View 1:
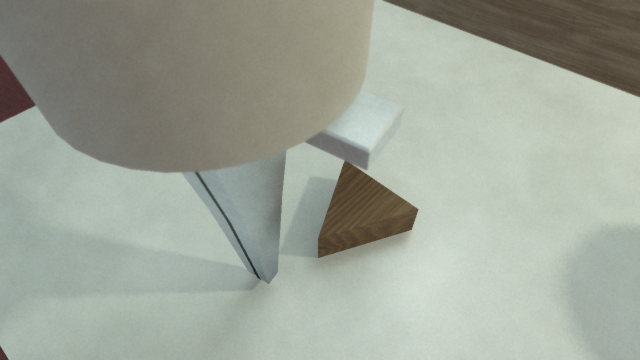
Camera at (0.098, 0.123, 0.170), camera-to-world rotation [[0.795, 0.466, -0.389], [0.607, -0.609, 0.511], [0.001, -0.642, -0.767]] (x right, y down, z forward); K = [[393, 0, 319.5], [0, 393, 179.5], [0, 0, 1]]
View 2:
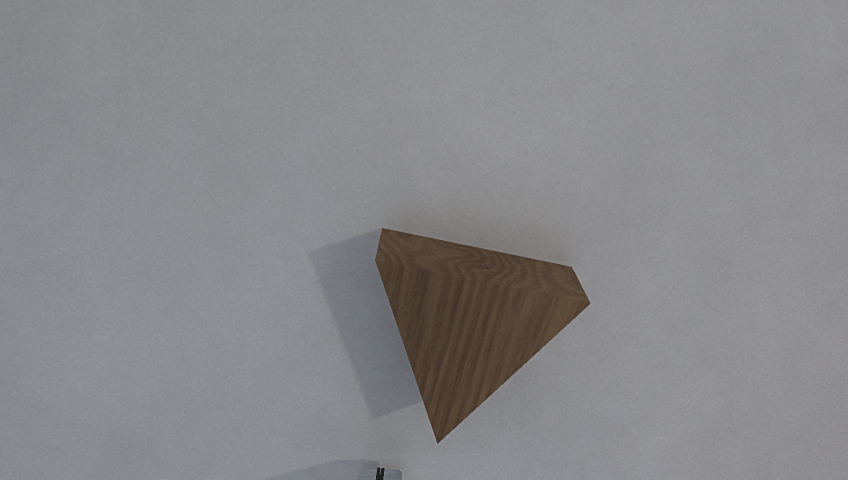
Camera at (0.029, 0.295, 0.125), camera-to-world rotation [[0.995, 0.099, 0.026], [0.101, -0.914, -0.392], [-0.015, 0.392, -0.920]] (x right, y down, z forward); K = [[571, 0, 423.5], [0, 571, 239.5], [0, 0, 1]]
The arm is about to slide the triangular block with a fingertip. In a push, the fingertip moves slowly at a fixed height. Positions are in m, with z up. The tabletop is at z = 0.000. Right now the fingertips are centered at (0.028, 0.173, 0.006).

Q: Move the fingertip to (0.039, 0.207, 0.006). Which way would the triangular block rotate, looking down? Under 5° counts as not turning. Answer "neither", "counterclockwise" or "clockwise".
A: counterclockwise
